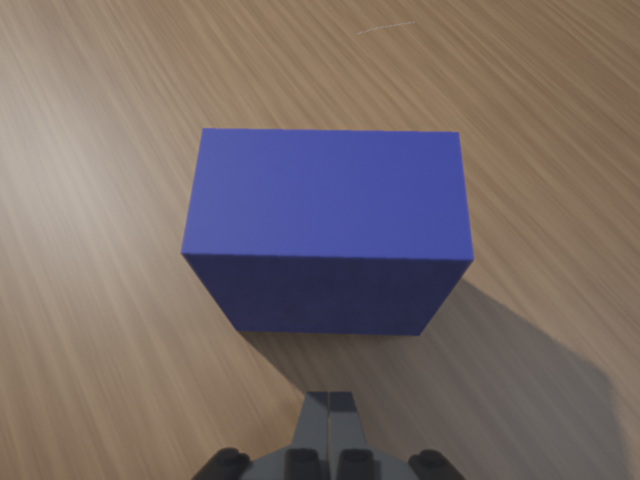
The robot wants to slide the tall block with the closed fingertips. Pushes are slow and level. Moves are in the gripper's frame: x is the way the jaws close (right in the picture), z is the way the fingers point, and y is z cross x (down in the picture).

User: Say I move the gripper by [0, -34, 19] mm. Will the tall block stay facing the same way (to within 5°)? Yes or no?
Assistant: Yes
